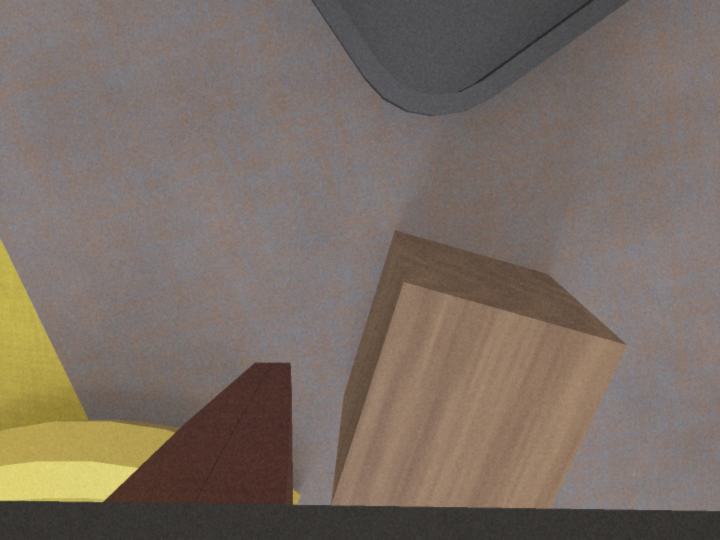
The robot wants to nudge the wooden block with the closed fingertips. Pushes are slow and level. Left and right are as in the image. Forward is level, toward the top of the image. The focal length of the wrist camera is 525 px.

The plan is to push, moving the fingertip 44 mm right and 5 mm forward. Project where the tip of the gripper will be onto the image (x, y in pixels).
[420, 359]

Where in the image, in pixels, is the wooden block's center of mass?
[453, 375]

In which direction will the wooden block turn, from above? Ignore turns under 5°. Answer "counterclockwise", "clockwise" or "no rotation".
clockwise

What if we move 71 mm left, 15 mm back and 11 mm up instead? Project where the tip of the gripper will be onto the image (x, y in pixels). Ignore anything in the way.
[30, 431]

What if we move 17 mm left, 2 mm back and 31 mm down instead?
[245, 336]
